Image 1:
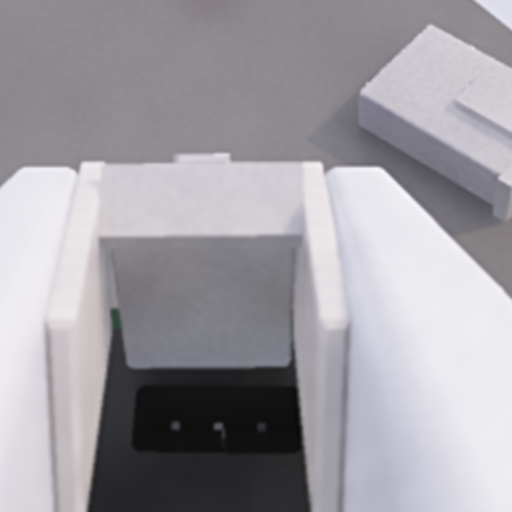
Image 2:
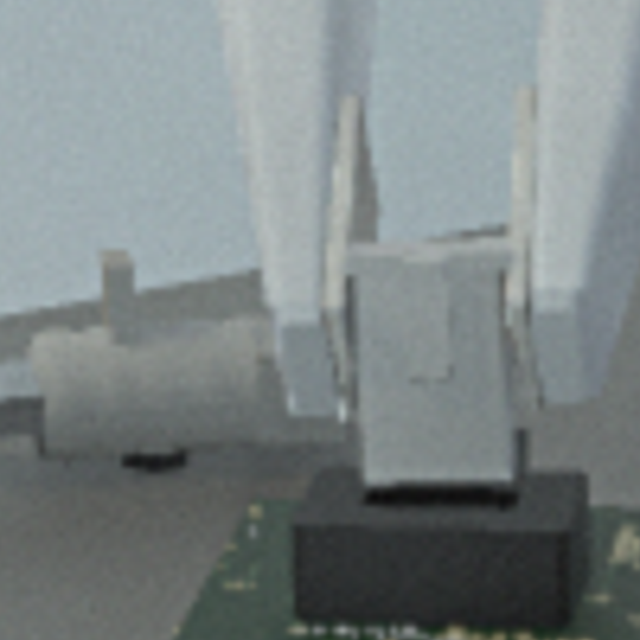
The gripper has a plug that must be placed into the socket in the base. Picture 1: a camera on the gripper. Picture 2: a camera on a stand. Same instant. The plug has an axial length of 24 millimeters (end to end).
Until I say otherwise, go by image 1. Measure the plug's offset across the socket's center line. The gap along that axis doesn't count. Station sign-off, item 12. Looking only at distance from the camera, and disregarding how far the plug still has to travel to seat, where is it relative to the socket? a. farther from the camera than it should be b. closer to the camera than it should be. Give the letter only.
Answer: a
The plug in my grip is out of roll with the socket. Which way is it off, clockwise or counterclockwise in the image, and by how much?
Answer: Counterclockwise, by 3°.
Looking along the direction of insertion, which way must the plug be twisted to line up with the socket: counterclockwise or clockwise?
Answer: clockwise
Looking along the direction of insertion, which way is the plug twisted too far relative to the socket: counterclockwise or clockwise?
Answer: counterclockwise
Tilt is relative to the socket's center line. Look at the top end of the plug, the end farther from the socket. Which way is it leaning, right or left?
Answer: Right
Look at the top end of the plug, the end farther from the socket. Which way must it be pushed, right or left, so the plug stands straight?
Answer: Left
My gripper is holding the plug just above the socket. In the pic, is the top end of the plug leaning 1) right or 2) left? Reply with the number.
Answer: 1
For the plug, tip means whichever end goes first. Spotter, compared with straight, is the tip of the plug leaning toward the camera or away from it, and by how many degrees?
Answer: Away from the camera, 4°
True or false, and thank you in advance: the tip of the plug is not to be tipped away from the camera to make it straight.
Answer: True
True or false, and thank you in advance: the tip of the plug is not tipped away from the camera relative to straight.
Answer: False
